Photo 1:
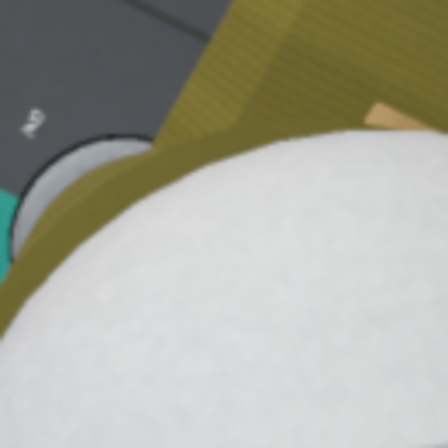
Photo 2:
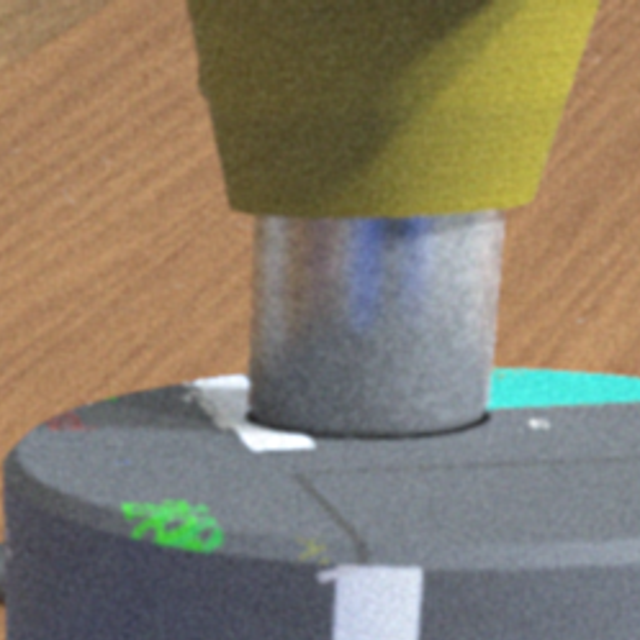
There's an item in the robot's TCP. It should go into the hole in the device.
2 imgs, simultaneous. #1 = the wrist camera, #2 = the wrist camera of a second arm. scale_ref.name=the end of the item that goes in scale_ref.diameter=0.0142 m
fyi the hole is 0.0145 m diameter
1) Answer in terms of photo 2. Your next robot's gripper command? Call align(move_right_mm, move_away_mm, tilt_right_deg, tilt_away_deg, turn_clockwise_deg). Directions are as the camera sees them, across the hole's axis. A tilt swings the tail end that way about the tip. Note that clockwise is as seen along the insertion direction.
align(0.0, 0.0, 0, 0, 0)
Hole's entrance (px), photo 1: (115, 239)
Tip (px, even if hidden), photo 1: (115, 240)
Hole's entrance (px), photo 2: (365, 415)
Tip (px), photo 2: (365, 412)
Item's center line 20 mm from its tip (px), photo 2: (386, 62)
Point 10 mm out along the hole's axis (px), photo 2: (375, 246)
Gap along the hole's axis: 0.2 mm
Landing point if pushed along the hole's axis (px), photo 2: (365, 415)
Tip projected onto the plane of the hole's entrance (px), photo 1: (114, 240)
